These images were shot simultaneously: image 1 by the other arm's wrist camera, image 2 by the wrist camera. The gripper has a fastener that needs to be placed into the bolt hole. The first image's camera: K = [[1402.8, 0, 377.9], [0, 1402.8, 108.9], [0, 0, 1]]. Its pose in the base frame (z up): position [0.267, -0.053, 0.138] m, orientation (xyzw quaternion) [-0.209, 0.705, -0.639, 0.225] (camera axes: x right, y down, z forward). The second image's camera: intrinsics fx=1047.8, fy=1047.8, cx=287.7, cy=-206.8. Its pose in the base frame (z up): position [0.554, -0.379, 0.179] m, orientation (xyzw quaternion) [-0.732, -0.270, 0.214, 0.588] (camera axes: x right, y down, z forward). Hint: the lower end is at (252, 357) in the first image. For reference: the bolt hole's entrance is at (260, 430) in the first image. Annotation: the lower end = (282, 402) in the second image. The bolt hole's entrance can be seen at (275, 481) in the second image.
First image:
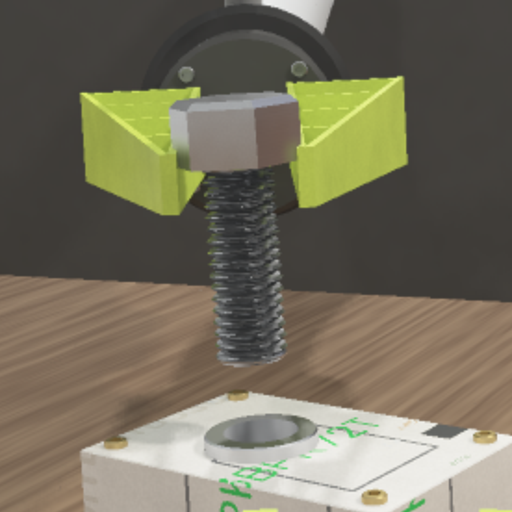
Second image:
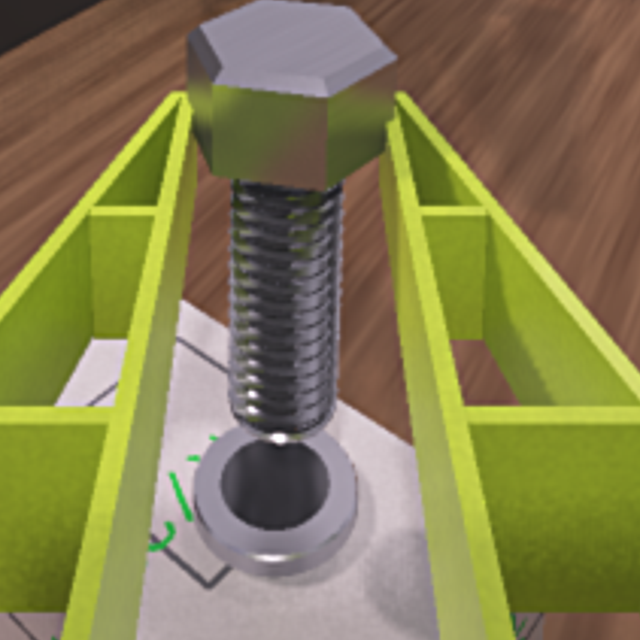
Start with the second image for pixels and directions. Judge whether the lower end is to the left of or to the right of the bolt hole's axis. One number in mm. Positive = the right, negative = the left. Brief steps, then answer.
Lower end at (282, 402), bolt hole at (275, 481)
Gap along the axis ≈ 15.9 mm
Pushed straight in, it lands at (282, 494)
Its miss has a component of 6.9 px to the right
Scale that way ≈ 6.71 px/mm
Offset = 6.9 / 6.71 = 1.0 mm
=> +1.0
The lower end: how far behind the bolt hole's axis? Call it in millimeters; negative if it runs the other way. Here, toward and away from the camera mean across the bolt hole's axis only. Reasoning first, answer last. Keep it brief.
The second image: lower end at (282, 402), bolt hole at (275, 481)
The first image: lower end at (252, 357), bolt hole at (260, 430)
Let g be the gap along the axis, d the offset away from the second image's camera, and s the offset to the right in the second image
s ≈ 1.0 mm
In the second image it looks 9.5 mm out along the axis: 0.7 g + 0.72 d = 9.5
In the first image it looks 15.9 mm out along the axis: 0.95 g - 0.3 d = 15.9
Solving: g = 16.0 mm, d = -2.4 mm
=> -2.4
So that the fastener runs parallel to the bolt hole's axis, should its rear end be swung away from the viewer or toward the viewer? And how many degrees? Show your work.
Lower end at (282, 402)
50 mm back along its center line: (289, 86)
If it were straight, that would be at (283, 86)
The difference has a component of 0.3 px away from the viewer
At about 3.63 px/mm, that's 0.3 / 3.63 = 0.1 mm
Its rear end leans asin(0.1 / 50) = 0° that way
=> 0 deg
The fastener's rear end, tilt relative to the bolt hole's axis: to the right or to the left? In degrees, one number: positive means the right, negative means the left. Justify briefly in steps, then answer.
Lower end at (282, 402)
50 mm back along its center line: (289, 86)
If it were straight, that would be at (283, 86)
The difference has a component of 6.0 px to the right
At about 7.43 px/mm, that's 6.0 / 7.43 = 0.8 mm
Its rear end leans asin(0.8 / 50) = 1° that way, so its lower end points to the left
=> +1
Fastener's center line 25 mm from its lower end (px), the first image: (243, 245)
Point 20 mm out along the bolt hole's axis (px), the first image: (255, 341)
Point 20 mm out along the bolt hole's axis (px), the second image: (275, 367)
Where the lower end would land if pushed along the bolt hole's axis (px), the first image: (256, 427)
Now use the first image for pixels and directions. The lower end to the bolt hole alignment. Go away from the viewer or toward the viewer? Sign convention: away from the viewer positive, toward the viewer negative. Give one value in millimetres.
-2.2
